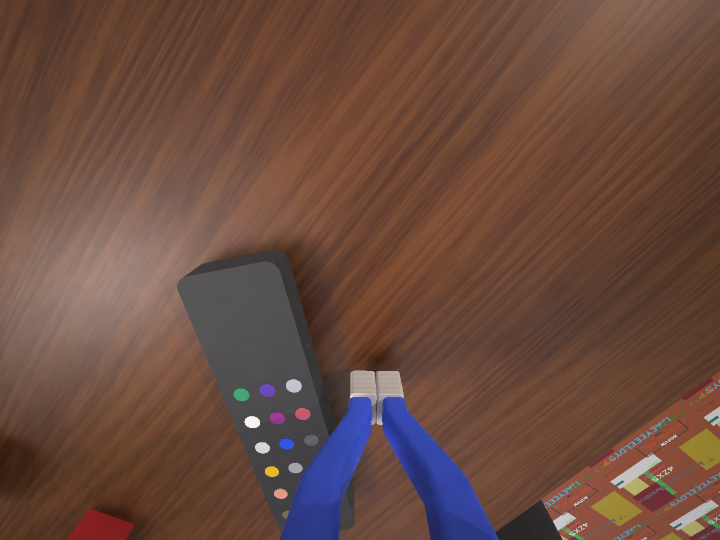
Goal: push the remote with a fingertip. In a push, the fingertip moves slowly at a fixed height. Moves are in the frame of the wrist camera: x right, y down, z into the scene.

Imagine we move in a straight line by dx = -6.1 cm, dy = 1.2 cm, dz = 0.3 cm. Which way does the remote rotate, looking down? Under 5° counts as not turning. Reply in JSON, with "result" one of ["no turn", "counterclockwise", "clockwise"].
{"result": "counterclockwise"}
